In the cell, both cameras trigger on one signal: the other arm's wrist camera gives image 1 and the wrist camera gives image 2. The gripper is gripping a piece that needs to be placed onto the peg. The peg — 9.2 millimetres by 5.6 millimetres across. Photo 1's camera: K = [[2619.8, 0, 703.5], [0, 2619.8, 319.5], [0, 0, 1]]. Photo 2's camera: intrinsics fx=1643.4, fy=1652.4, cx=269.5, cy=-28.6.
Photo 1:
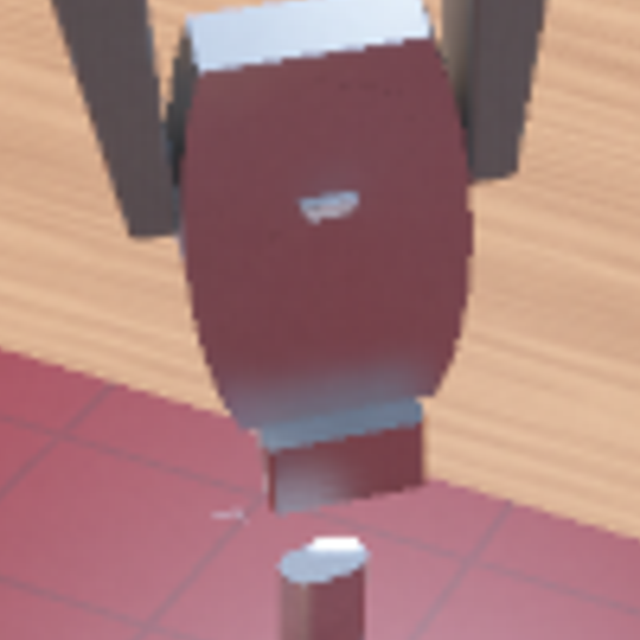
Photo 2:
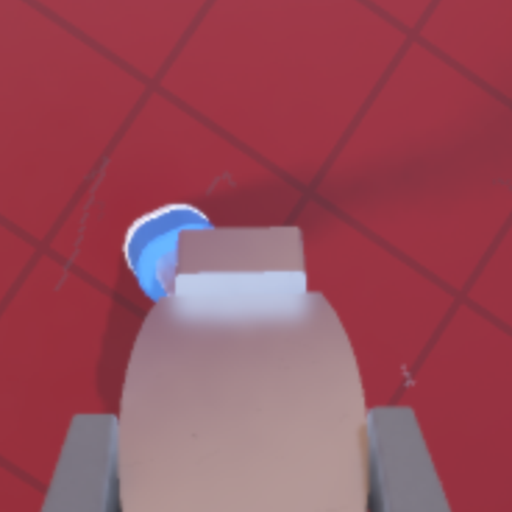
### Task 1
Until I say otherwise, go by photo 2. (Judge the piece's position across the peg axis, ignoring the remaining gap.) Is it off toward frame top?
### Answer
Yes

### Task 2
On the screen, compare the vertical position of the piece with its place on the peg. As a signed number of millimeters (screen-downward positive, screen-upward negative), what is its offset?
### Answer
-6 mm

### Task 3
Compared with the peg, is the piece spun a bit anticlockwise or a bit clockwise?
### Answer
clockwise

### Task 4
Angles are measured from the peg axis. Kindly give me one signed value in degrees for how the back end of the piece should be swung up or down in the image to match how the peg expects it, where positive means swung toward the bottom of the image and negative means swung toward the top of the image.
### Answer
-20°

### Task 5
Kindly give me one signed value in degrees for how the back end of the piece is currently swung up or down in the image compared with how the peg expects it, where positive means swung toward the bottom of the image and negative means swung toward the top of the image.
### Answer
+20°

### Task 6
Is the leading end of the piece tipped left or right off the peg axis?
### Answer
Right

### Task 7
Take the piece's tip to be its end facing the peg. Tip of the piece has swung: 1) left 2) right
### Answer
2
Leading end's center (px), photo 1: (338, 454)
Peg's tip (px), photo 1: (323, 560)
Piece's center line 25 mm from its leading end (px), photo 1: (328, 304)
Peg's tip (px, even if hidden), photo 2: (215, 306)
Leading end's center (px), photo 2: (240, 269)
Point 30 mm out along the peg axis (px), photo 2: (248, 351)
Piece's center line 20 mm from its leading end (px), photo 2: (241, 355)
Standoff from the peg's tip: 9 mm
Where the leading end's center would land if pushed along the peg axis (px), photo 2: (231, 260)
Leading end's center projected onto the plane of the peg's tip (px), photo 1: (335, 523)
